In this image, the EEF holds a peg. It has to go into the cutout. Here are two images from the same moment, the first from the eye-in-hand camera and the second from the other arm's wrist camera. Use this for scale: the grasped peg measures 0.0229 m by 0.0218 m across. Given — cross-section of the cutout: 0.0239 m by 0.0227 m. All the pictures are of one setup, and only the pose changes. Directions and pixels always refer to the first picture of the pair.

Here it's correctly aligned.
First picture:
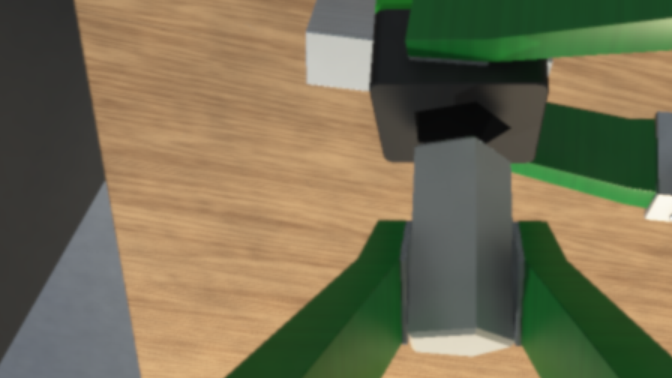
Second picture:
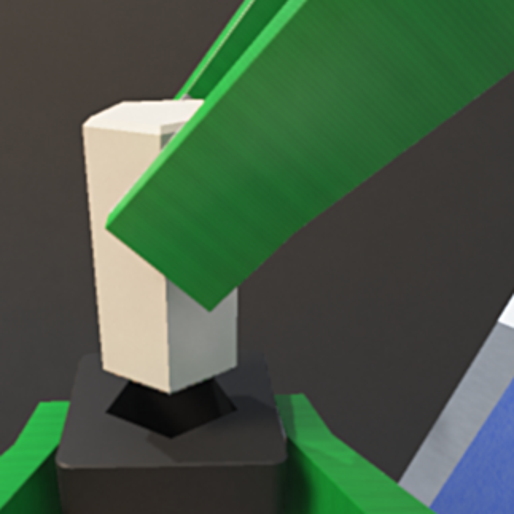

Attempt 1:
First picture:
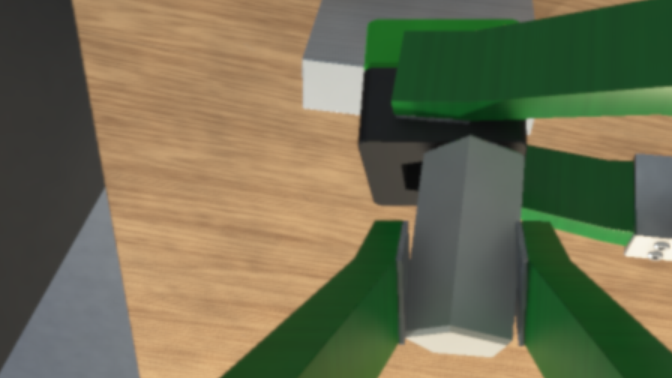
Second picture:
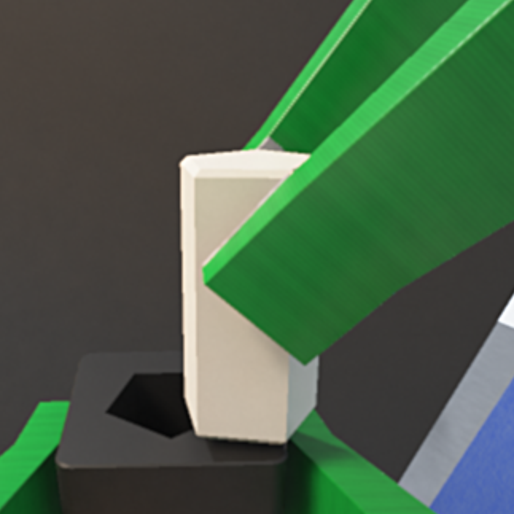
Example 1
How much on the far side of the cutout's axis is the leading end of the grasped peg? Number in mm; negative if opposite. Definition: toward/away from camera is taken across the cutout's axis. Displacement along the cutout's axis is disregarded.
-13.2
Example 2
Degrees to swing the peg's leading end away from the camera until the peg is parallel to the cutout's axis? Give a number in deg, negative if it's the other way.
0
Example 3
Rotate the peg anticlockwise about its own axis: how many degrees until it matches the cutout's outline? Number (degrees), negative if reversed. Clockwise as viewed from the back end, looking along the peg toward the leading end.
-25
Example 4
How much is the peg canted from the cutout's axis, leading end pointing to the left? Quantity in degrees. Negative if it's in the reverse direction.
-5
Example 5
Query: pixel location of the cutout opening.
[443, 177]
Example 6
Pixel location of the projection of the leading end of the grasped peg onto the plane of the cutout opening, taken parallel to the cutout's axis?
[475, 153]
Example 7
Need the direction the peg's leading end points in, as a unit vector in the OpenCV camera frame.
[0.11, -0.89, 0.45]
